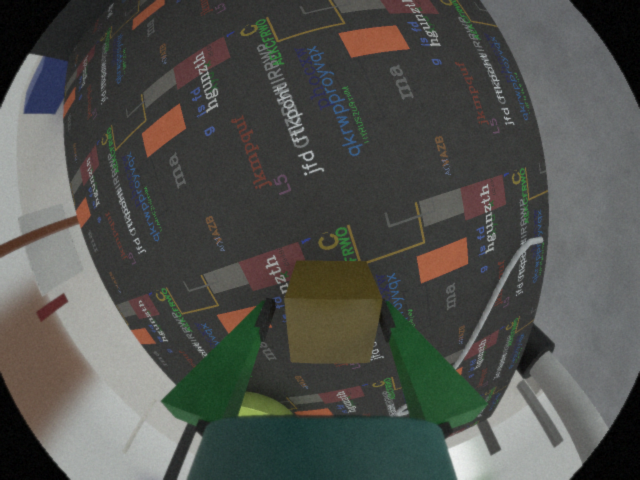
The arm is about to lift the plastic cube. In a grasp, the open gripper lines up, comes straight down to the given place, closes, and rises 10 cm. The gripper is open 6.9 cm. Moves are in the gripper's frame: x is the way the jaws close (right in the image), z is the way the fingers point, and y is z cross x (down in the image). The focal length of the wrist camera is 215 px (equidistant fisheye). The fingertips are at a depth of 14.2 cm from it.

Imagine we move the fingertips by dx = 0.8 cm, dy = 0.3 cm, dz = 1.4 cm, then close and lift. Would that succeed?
Yes.

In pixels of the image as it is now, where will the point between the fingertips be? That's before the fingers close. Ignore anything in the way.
(335, 297)

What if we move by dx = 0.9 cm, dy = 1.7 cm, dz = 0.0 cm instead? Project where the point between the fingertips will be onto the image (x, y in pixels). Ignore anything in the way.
(338, 323)

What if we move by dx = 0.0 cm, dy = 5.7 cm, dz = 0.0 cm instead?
(324, 359)
